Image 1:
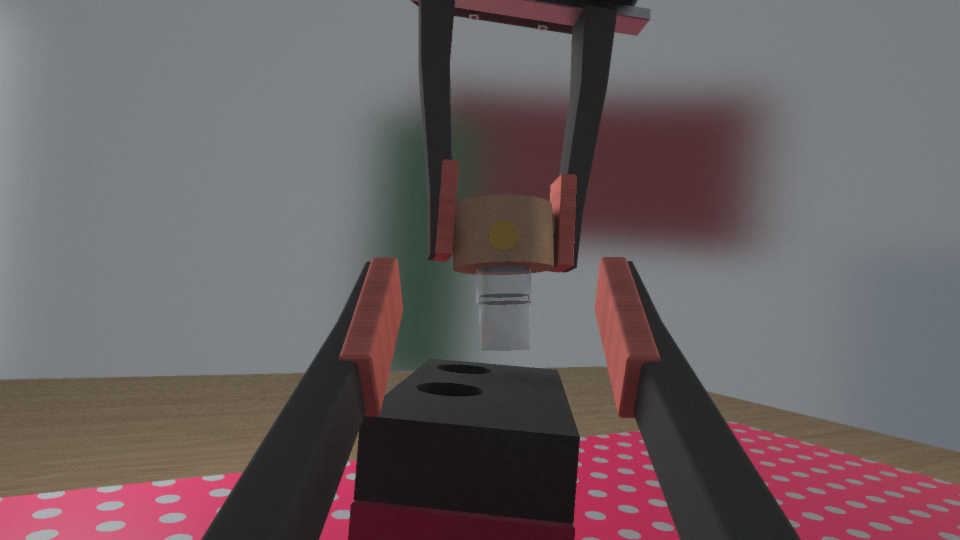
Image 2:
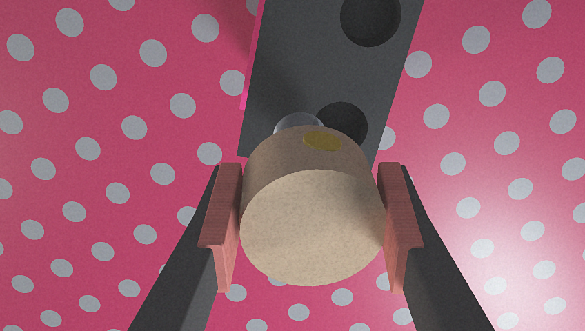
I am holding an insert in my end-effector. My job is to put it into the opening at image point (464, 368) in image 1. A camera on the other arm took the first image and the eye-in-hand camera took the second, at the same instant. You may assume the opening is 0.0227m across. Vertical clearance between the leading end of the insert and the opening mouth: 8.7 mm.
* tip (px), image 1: (505, 350)
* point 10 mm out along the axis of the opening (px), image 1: (466, 344)
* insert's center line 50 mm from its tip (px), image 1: (502, 231)
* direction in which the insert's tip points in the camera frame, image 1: [0.02, 0.99, -0.13]
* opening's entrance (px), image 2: (339, 128)
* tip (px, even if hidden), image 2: (299, 135)
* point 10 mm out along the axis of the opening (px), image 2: (341, 137)
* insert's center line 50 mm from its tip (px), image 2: (310, 211)
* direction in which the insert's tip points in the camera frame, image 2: [-0.06, -0.53, 0.85]
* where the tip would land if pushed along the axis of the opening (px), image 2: (299, 127)
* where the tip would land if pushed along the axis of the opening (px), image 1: (503, 371)

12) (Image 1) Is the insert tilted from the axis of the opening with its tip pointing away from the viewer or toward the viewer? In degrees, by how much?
toward, 7 degrees

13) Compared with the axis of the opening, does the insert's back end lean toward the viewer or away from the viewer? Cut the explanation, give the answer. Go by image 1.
away

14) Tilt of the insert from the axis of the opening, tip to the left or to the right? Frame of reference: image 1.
right

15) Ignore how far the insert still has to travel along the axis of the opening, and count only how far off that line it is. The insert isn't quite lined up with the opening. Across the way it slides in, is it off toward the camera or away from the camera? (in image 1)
away

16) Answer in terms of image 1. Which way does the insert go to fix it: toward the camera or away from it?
Toward the camera, 2.3 mm.
